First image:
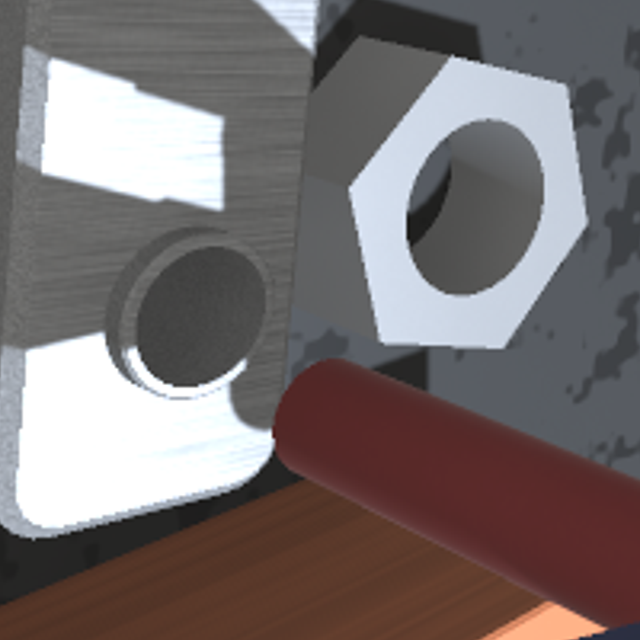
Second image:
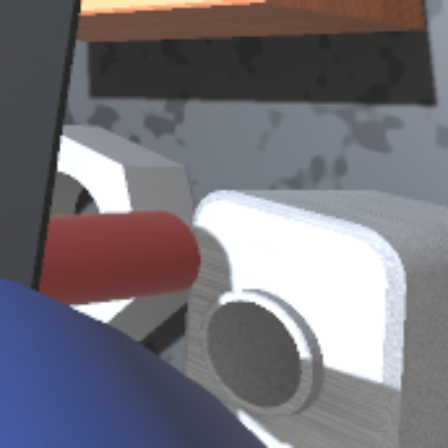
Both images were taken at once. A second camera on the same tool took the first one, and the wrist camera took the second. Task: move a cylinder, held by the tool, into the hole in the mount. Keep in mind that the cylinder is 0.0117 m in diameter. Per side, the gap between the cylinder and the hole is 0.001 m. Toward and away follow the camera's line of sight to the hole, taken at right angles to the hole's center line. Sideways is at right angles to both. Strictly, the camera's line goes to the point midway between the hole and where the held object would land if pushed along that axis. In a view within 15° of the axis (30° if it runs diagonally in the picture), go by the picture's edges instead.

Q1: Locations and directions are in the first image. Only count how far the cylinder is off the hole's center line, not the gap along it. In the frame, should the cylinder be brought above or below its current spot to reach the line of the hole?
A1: Above

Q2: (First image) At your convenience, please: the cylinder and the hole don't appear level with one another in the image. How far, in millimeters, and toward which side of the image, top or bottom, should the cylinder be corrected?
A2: Toward the top, 3 mm

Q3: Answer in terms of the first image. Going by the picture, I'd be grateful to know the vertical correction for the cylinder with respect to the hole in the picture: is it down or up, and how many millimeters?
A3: Up, 3 mm

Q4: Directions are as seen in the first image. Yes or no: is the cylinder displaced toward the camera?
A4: No
